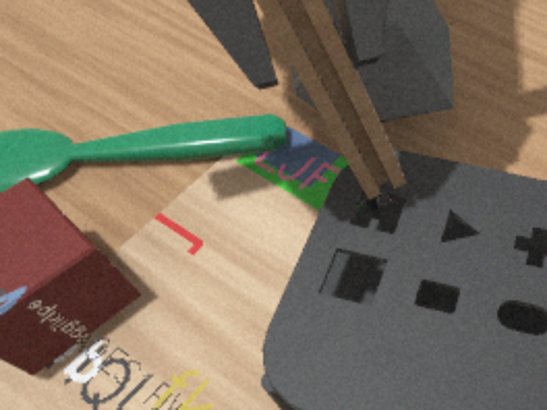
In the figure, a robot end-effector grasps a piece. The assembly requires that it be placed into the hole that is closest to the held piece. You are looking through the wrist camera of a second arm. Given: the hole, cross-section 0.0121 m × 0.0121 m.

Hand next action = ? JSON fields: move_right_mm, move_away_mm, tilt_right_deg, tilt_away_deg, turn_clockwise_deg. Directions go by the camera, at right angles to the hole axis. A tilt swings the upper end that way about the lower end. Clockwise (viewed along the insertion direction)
{"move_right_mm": -2.0, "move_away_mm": -4.9, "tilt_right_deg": 17, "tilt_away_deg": -6, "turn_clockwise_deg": 32}
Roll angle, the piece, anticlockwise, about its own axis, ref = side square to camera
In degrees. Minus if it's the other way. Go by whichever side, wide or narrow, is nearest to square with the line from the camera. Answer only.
-5.1
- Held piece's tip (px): [383, 178]
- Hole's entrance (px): [378, 210]
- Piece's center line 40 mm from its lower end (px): [313, 41]
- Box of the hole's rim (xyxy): [350, 190, 405, 232]
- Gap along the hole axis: 7.5 mm
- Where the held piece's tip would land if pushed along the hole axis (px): [384, 196]
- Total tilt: 18.0°
